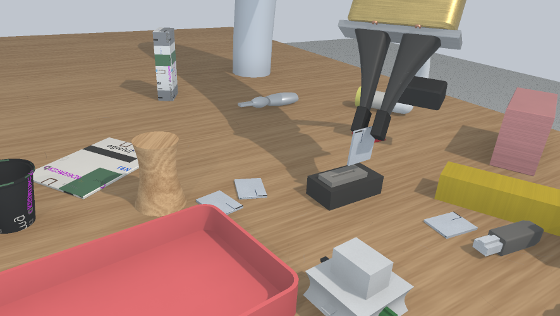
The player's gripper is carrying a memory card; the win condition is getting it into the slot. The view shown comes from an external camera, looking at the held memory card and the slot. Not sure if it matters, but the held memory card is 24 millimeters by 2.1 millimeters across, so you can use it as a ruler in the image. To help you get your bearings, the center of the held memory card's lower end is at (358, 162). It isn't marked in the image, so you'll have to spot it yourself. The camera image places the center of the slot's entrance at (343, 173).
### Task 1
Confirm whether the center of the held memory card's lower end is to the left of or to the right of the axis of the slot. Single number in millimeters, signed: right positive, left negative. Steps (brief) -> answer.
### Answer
Bottom at (358, 162), slot at (343, 173)
Gap along the axis ≈ 10.3 mm
Pushed straight in, it lands at (356, 173)
Its miss has a component of 13.4 px right
Scale that way ≈ 1.21 px/mm
Offset = 13.4 / 1.21 = 11.1 mm
=> 11.1
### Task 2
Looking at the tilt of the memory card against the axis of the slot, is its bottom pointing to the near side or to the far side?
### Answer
far side
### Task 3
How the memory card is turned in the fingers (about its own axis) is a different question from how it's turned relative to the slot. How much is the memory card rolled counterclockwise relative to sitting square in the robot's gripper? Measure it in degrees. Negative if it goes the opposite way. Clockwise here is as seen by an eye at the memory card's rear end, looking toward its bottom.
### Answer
-27
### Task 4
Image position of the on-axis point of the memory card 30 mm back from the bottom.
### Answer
(365, 130)
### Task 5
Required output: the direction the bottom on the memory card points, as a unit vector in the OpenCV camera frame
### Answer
[-0.07, 0.83, 0.56]
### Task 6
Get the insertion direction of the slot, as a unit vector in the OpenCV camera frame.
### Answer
[-0.04, 0.90, 0.44]
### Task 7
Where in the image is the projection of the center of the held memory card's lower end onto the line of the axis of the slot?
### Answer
(344, 162)
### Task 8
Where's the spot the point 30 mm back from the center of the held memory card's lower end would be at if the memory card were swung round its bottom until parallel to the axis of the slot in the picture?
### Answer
(363, 128)
